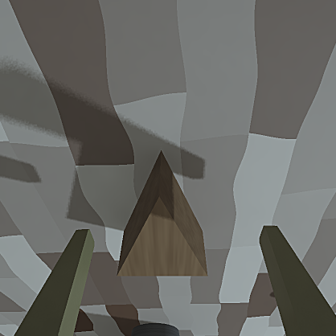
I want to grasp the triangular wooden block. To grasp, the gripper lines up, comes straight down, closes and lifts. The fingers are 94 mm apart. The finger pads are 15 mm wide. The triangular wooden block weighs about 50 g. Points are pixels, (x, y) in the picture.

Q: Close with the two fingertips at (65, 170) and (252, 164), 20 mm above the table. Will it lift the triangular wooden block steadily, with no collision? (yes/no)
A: yes
